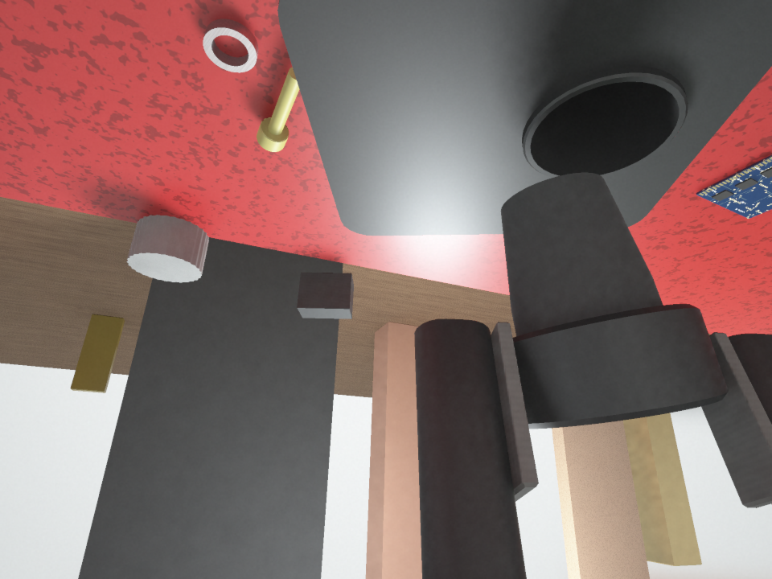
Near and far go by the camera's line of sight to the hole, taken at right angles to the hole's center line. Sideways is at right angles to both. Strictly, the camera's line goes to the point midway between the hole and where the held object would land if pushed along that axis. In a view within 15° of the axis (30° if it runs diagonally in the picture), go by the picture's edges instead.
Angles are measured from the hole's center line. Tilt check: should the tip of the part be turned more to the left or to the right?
right

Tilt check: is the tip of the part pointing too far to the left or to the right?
left

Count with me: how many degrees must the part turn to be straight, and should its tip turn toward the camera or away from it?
12 degrees, away from the camera.

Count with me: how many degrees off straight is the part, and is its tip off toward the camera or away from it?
12 degrees, toward the camera.

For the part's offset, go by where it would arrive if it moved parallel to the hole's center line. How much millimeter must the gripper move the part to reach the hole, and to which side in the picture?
10.6 mm to the right

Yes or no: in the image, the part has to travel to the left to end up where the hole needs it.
No

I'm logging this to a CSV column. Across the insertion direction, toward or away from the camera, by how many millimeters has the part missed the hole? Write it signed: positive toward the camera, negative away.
-4.4
